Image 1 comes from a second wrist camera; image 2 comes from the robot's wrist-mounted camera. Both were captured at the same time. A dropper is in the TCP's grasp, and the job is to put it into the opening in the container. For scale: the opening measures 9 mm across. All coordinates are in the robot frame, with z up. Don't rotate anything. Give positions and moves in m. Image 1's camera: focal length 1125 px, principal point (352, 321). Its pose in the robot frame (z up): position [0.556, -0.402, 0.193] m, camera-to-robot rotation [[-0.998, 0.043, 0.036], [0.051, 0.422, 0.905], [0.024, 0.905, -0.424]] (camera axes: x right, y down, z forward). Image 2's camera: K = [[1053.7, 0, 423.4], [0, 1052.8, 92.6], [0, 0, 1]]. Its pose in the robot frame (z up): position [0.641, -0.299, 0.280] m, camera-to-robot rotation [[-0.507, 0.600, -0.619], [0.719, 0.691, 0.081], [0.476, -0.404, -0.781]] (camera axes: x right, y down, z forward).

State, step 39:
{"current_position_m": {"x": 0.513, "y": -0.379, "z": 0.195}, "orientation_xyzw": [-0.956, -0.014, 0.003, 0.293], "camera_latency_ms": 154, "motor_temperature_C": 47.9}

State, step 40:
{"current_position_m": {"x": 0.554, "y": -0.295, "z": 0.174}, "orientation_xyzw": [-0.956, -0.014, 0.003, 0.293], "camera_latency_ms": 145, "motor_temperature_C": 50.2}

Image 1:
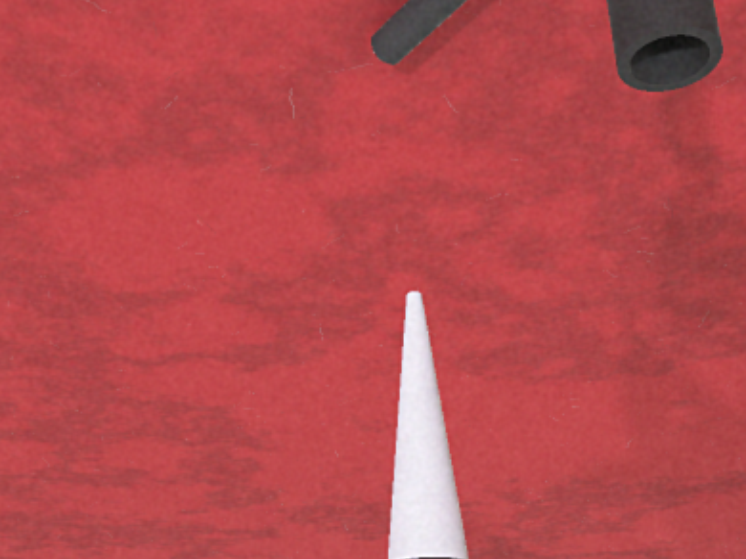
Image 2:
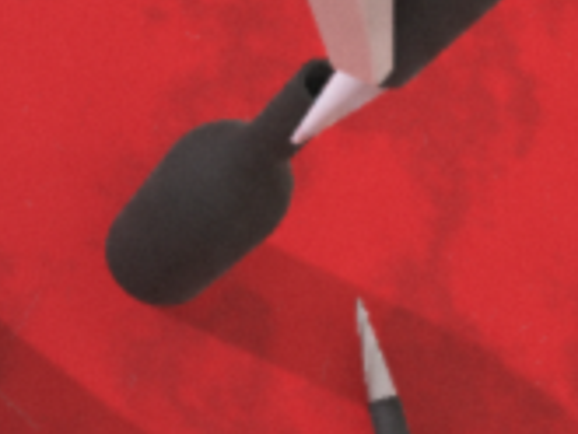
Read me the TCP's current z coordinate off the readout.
0.174
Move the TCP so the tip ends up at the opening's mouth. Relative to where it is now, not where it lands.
{"x": -0.030, "y": -0.002, "z": -0.027}
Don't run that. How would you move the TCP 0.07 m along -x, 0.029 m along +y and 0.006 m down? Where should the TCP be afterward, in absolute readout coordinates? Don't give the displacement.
{"x": 0.484, "y": -0.266, "z": 0.168}
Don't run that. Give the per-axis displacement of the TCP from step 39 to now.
{"x": 0.041, "y": 0.084, "z": -0.021}
